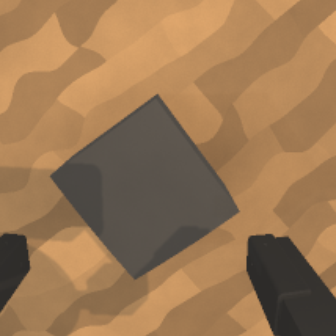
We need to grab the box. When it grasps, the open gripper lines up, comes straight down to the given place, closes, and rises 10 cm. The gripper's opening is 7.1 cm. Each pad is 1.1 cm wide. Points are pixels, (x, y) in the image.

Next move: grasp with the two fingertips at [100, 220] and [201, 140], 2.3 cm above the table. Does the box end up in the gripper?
Yes
